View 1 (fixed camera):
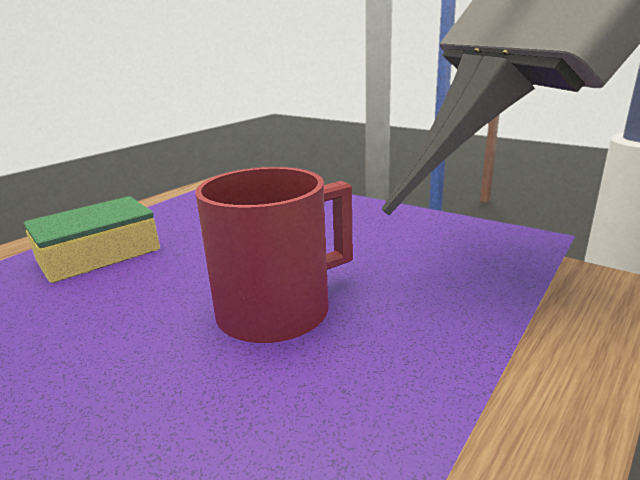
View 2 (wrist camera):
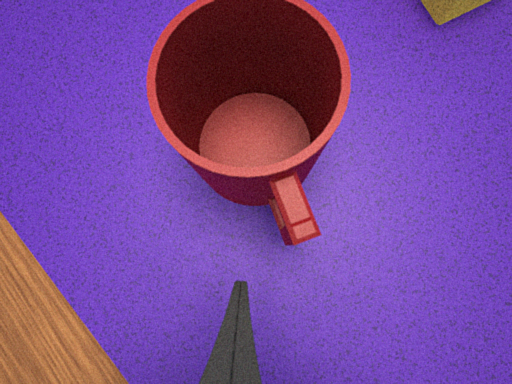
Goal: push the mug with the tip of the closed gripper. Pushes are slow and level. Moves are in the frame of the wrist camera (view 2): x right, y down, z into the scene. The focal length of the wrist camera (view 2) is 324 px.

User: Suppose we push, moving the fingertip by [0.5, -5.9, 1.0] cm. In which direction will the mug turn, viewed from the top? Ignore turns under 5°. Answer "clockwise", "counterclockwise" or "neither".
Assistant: neither

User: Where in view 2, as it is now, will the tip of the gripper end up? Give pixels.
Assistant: [252, 151]

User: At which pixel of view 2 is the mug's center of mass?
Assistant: [256, 135]
